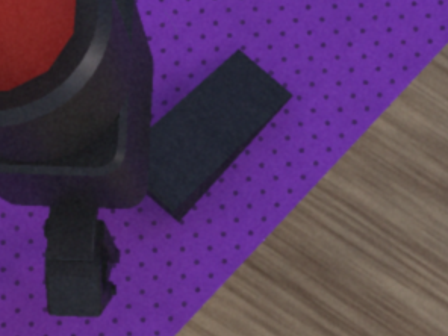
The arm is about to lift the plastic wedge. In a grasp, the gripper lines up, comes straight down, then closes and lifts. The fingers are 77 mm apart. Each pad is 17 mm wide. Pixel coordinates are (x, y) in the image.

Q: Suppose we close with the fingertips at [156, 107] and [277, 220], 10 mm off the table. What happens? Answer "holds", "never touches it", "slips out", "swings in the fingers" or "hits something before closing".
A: holds
